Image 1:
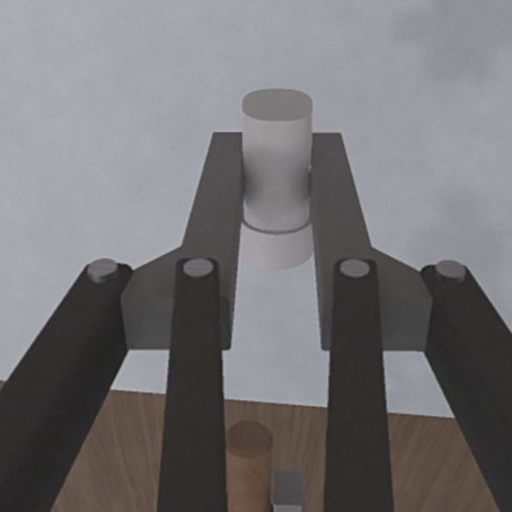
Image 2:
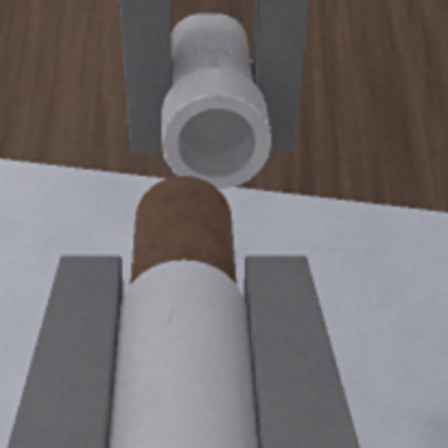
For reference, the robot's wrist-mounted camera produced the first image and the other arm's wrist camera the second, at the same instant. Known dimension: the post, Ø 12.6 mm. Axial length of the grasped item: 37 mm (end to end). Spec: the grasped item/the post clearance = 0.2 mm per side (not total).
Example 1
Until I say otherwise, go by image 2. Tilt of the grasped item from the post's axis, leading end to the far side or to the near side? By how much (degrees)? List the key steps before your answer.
Leading end at (216,143)
30 mm back along its center line: (209,66)
If it were straight, that would be at (213,83)
The difference has a component of 17.6 px to the near side
At about 5.19 px/mm, that's 17.6 / 5.19 = 3.4 mm
Its back end leans asin(3.4 / 30) = 7° that way, so its leading end points to the far side
=> far side, 7°
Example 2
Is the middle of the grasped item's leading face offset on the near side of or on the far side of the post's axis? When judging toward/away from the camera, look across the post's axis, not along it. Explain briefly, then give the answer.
Image 2: leading end at (216,143), post at (183,217)
Image 1: leading end at (276,246), post at (248,435)
Let g be the gap along the axis, d the offset away from image 2's camera, and s the offset to the right in image 2
s ≈ 5.2 mm
In image 2 it looks 12.2 mm out along the axis: 0.42 g - 0.91 d + 0.03 s = 12.2
In image 1 it looks 41.5 mm out along the axis: 0.7 g + 0.71 d - 0.04 s = 41.5
Solving: g = 49.7 mm, d = 9.7 mm
=> far side
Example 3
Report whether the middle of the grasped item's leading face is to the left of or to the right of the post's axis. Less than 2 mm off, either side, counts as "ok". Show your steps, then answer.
Leading end at (216,143), post at (183,217)
Gap along the axis ≈ 49.8 mm
Pushed straight on, it lands at (224,280)
Its miss has a component of 39.0 px right
Scale that way ≈ 7.57 px/mm
Offset = 39.0 / 7.57 = 5.2 mm
=> right
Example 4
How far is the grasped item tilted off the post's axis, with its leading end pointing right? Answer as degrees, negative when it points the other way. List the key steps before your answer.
Leading end at (216,143)
30 mm back along its center line: (209,66)
If it were straight, that would be at (213,83)
The difference has a component of 3.1 px left
At about 5.44 px/mm, that's 3.1 / 5.44 = 0.6 mm
Its back end leans asin(0.6 / 30) = 1° that way, so its leading end points right
=> 1
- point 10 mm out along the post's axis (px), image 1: (248,405)
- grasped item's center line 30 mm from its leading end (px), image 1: (277,132)
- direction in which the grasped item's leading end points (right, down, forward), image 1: [-0.01, 0.85, 0.53]
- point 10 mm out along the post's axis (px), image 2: (183,186)
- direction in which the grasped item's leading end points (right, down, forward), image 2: [0.02, 0.56, -0.83]
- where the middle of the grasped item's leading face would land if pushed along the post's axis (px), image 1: (270,408)
